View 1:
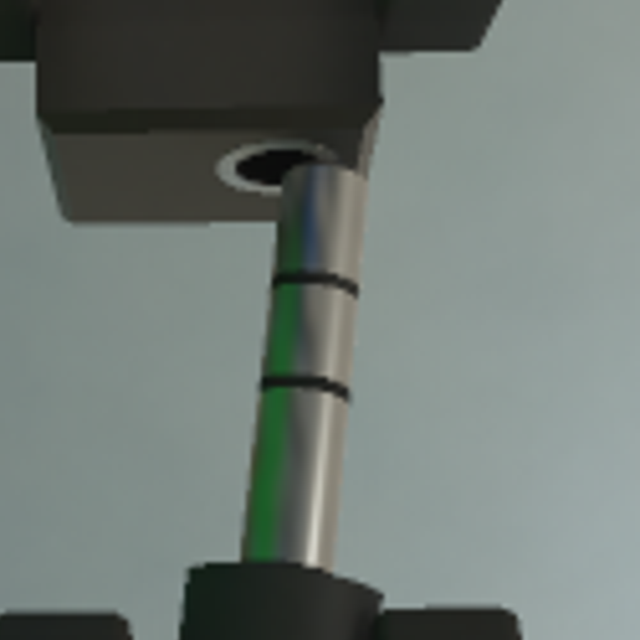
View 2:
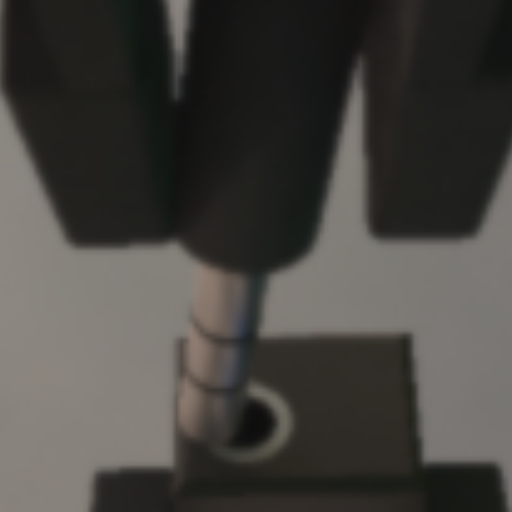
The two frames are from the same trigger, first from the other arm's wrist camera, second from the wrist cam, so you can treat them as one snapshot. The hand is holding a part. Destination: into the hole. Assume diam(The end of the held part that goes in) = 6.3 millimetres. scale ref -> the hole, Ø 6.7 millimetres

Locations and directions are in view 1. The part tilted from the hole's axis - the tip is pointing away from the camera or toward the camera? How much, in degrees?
away, 1°

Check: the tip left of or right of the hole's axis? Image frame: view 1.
right

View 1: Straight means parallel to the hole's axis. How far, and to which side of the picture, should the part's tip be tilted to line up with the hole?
8° to the left

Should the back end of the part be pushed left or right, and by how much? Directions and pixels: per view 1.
Right, 8°

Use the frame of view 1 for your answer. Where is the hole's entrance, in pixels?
(279, 167)

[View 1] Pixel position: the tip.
(326, 171)

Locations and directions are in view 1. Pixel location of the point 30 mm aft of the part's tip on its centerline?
(284, 584)

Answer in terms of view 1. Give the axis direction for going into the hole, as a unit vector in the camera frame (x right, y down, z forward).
[-0.01, -0.92, 0.40]

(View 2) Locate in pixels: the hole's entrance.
(244, 422)

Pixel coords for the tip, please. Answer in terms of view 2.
(209, 422)

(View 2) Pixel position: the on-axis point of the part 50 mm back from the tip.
(273, 32)

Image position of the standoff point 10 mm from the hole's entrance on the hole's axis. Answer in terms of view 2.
(241, 360)

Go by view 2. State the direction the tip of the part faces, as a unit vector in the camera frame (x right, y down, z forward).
[-0.10, 0.62, 0.78]

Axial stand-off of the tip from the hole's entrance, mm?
0 mm

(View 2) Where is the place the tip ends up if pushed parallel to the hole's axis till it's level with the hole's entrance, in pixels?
(209, 425)

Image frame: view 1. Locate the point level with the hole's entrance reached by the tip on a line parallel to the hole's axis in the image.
(326, 165)
